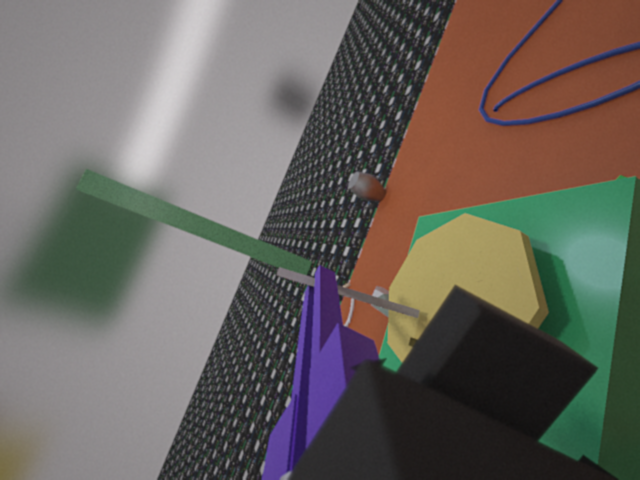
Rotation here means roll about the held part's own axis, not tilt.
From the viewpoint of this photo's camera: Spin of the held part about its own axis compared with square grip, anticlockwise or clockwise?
Anticlockwise

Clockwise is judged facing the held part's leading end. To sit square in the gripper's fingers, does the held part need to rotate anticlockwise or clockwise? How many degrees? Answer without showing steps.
22 deg anticlockwise

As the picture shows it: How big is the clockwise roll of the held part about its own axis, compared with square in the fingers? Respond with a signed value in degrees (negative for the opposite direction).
-22

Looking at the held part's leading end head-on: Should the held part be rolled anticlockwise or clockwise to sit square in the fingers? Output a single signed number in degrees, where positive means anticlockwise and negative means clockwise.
22
